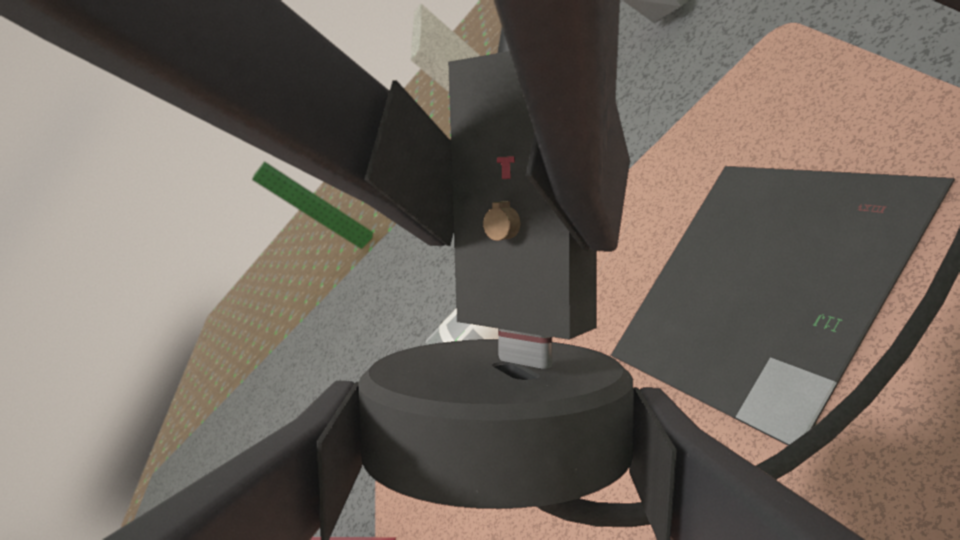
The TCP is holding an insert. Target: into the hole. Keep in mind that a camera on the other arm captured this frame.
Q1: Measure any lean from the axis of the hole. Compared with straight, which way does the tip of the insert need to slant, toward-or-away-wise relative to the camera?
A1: Toward the camera
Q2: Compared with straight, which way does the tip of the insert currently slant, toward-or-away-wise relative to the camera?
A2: Away from the camera
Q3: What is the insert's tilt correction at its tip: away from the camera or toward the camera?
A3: The tip needs 3° toward the camera.
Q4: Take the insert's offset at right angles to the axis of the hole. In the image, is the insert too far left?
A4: No
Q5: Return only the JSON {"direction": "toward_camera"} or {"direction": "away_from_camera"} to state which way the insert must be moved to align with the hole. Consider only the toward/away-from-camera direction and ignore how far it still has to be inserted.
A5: {"direction": "away_from_camera"}
